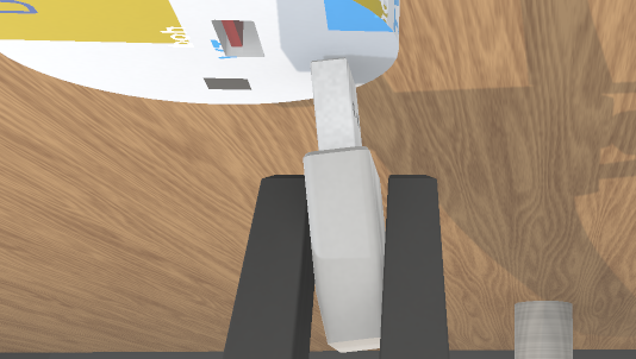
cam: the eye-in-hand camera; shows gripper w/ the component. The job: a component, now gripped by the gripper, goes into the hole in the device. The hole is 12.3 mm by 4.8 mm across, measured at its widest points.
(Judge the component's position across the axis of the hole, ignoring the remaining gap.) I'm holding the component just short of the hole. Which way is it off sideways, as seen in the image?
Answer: Right.
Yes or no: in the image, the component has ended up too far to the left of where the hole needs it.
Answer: No
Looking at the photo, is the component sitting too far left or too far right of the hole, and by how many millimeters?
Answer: Too far right, 11 mm
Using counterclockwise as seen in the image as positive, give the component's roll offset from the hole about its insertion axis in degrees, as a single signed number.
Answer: 4
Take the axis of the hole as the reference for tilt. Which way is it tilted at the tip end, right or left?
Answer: left
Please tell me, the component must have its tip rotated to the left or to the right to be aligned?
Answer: To the right.
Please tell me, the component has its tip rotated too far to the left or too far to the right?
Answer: Too far to the left.
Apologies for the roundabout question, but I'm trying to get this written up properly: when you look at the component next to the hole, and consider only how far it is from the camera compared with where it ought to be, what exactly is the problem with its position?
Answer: It's too far from the camera
